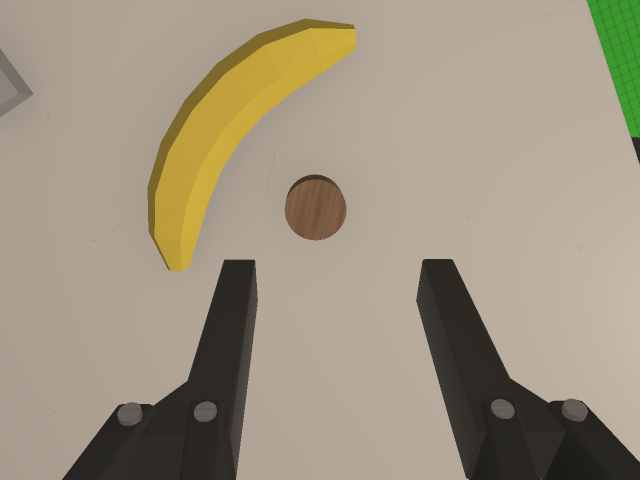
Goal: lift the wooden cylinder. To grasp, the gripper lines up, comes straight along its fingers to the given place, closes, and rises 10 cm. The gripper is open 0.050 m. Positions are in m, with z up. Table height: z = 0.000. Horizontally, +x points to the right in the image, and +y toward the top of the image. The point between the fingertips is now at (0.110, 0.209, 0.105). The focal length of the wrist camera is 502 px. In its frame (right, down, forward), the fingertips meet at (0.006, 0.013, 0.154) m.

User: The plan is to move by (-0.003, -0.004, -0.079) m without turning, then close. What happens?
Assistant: The fingers miss it, and close on air.

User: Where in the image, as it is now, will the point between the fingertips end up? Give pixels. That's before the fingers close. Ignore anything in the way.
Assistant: (321, 235)

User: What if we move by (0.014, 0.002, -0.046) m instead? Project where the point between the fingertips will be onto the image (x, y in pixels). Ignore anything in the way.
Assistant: (365, 240)

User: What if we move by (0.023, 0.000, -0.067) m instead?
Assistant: (380, 232)

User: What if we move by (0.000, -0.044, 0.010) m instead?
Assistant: (339, 425)

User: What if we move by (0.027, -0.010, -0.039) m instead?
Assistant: (400, 273)

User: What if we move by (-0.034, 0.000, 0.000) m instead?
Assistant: (225, 282)

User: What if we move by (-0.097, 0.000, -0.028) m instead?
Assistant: (59, 258)

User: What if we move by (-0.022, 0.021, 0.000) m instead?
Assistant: (266, 213)

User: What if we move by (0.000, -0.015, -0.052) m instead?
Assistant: (330, 275)
